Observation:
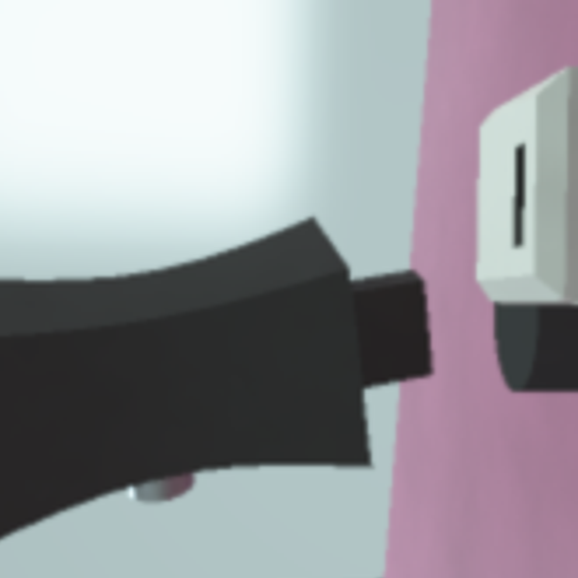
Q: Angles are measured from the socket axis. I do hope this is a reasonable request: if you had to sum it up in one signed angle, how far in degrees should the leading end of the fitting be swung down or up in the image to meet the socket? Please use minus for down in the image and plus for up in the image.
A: -11.2°

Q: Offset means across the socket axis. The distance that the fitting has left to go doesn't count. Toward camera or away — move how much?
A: 2 mm away from the camera.

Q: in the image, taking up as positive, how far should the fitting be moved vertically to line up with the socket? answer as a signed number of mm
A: +9 mm

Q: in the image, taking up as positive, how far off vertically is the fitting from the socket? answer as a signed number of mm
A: -9 mm

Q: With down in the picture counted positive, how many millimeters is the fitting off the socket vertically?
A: 9 mm
